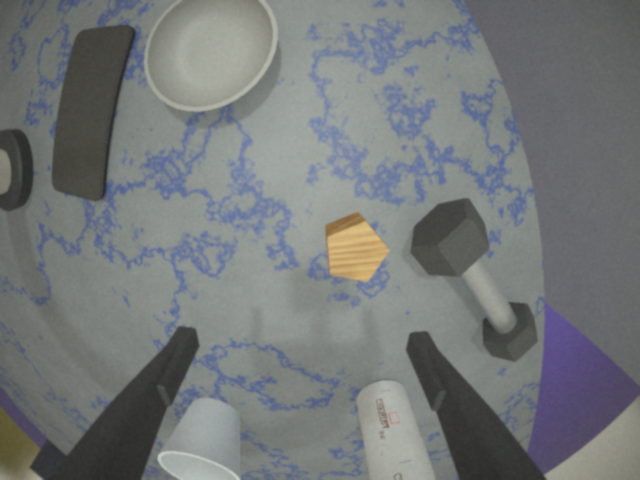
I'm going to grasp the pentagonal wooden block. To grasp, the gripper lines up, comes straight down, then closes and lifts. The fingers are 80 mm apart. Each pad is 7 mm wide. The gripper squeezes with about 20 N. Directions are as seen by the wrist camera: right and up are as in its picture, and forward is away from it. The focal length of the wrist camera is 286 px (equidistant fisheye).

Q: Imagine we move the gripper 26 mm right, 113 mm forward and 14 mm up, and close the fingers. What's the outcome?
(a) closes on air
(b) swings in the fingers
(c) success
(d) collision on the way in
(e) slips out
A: e

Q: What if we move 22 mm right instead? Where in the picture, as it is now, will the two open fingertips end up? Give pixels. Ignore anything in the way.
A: [254, 341] and [458, 336]

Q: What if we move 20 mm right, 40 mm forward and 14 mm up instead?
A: [266, 286] and [421, 287]
